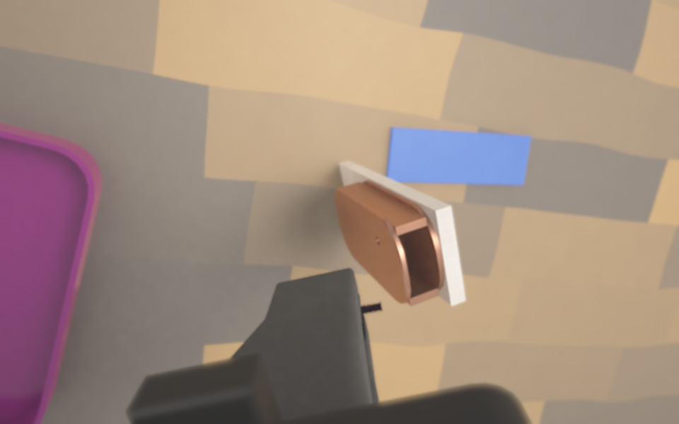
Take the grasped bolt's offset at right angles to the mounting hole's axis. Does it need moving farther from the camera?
Yes.
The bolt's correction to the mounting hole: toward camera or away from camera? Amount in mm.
Away from camera, 33.4 mm.
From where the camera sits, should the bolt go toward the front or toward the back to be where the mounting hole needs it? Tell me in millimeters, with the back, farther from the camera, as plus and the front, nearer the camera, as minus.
+33.4 mm
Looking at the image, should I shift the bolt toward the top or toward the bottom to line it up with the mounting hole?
Shift it toward the top of the image.
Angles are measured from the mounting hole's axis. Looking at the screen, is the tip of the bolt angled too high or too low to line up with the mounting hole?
Too low
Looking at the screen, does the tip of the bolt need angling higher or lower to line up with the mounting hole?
Higher
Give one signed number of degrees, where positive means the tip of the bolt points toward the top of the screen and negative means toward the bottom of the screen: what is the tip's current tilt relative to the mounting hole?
-9
